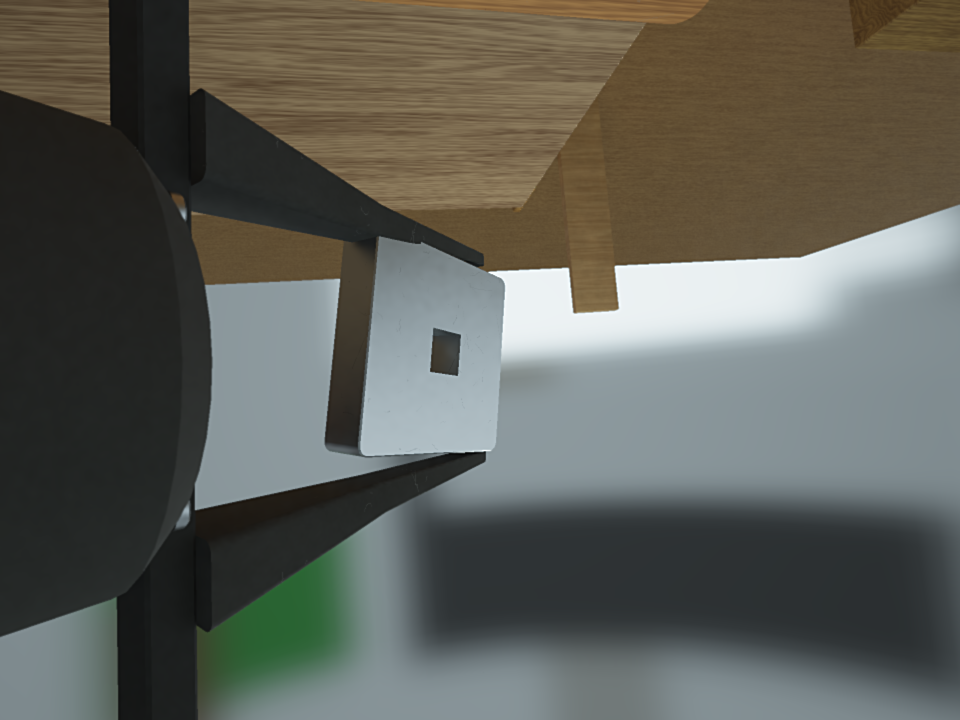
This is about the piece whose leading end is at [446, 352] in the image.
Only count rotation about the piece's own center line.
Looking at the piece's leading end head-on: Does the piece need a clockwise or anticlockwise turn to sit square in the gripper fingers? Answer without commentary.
anticlockwise
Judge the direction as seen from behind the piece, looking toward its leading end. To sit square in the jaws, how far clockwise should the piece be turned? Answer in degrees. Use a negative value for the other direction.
7
